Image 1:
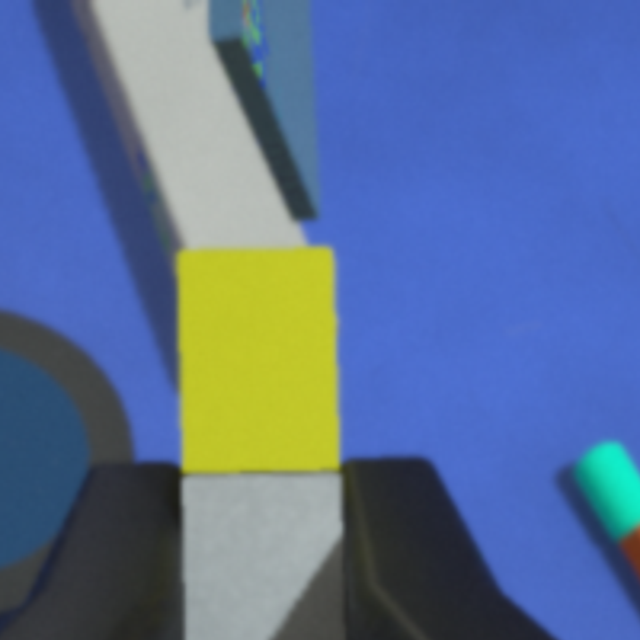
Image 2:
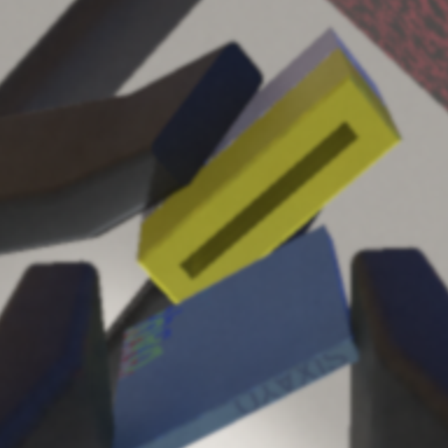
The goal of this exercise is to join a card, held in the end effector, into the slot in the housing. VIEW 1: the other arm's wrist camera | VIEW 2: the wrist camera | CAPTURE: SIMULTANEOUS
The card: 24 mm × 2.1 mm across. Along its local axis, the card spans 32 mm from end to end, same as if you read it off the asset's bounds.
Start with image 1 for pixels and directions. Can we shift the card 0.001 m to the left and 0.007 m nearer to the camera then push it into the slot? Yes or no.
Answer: No. That move goes the wrong way. Roll the card 12 degrees anticlockwise, as seen from its rear end. Move the card 0.001 m to the left and 0.007 m further from the camera. Then push it straight in.
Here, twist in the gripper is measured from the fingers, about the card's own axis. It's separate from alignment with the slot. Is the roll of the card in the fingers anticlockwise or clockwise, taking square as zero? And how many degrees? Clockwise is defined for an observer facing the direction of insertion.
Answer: anticlockwise, 27 degrees
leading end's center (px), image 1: (270, 139)
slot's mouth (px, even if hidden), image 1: (258, 347)
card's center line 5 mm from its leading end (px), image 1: (267, 66)
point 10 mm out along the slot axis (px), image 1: (254, 206)
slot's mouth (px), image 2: (266, 202)
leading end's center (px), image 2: (227, 286)
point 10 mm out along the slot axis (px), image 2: (270, 232)
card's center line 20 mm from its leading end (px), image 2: (229, 359)
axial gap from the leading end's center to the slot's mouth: 0.011 m
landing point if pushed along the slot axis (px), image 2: (226, 251)
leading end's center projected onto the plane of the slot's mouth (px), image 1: (274, 304)
